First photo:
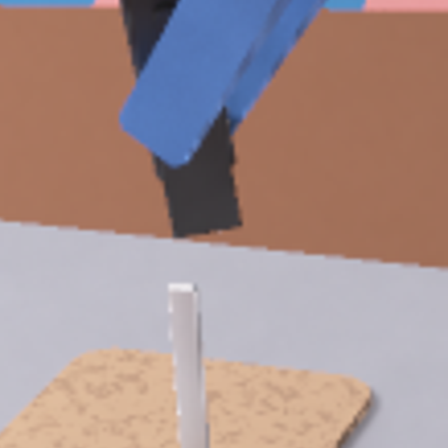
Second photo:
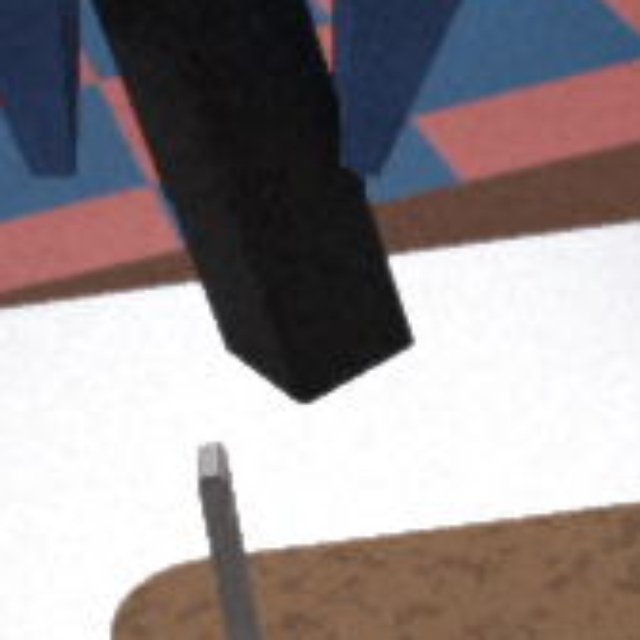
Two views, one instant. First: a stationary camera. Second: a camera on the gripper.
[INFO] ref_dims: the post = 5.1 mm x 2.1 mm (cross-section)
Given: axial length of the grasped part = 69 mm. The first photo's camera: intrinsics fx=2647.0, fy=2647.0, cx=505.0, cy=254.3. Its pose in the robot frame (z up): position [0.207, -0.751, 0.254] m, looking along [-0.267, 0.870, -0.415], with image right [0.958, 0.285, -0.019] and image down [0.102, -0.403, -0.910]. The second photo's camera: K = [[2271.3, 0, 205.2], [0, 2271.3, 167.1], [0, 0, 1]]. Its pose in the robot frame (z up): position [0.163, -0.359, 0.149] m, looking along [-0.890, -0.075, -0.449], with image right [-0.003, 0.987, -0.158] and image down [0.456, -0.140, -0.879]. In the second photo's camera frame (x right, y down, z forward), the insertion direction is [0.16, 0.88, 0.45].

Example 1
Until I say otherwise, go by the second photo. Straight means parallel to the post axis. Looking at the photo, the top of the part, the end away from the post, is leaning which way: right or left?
left
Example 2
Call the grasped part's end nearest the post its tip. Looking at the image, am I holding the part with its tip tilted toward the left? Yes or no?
No
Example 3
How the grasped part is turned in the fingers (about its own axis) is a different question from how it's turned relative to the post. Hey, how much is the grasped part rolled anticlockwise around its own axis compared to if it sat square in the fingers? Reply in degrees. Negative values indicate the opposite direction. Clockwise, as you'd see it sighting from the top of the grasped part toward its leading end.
26.2
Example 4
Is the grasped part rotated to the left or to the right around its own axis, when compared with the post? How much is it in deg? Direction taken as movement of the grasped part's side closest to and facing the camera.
right, 26.9°
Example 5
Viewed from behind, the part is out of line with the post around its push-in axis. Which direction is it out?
Counterclockwise
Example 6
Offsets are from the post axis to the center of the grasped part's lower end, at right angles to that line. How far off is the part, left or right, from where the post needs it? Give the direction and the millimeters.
8.6 mm right
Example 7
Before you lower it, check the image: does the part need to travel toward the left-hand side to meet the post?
Yes
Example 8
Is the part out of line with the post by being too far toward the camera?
Yes
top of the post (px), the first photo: (182, 285)
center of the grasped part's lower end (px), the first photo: (206, 221)
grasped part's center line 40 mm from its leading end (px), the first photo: (167, 16)
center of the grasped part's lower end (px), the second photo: (319, 348)
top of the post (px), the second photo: (210, 458)
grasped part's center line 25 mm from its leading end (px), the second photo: (201, 15)
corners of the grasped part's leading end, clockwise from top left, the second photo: (223, 351), (333, 290), (420, 345), (303, 411)
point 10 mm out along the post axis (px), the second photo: (186, 336)
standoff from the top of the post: 8.5 mm
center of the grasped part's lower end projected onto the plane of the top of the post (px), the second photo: (336, 453)
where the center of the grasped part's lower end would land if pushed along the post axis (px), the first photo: (209, 265)
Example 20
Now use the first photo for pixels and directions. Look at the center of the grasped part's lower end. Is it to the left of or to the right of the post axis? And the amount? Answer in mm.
right, 4.8 mm
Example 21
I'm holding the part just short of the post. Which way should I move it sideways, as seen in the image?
Left.
